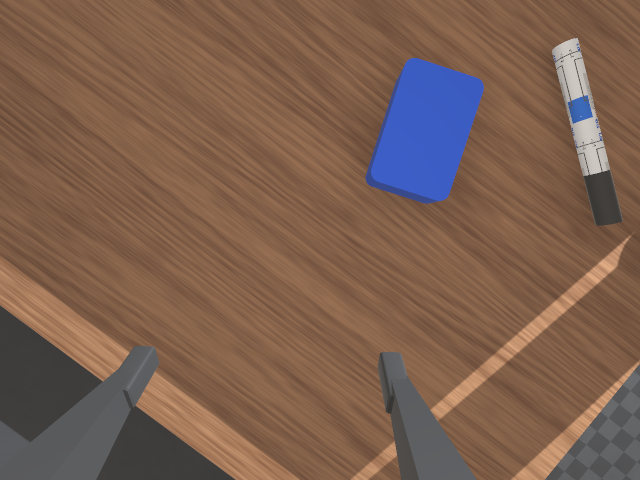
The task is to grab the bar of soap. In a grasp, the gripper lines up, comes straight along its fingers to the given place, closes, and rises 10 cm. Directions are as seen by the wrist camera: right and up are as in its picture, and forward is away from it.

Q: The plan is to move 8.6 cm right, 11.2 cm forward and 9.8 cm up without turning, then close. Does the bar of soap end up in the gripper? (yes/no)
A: yes

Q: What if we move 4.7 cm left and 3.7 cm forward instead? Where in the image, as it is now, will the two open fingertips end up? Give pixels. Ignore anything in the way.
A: [101, 327] and [270, 331]

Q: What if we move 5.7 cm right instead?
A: [306, 354] and [526, 360]
